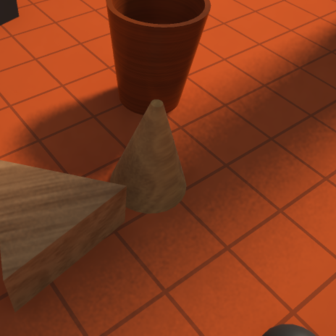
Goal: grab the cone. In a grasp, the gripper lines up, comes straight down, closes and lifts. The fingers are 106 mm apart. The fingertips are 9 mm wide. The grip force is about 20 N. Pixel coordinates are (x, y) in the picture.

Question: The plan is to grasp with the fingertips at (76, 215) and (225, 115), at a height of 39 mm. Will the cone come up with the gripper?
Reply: No
